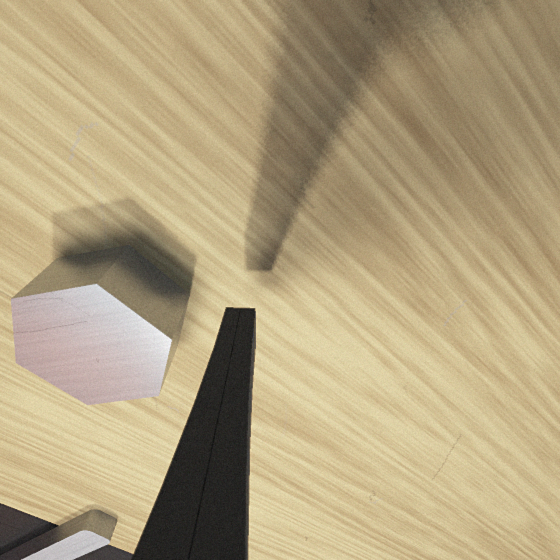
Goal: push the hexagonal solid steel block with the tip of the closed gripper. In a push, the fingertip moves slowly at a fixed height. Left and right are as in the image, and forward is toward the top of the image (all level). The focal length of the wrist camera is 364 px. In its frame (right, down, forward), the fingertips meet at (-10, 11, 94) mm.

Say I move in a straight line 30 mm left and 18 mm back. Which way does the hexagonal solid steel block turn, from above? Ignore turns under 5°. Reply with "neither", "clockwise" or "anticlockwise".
clockwise

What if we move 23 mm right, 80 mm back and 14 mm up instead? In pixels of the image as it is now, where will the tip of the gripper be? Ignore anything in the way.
(318, 532)
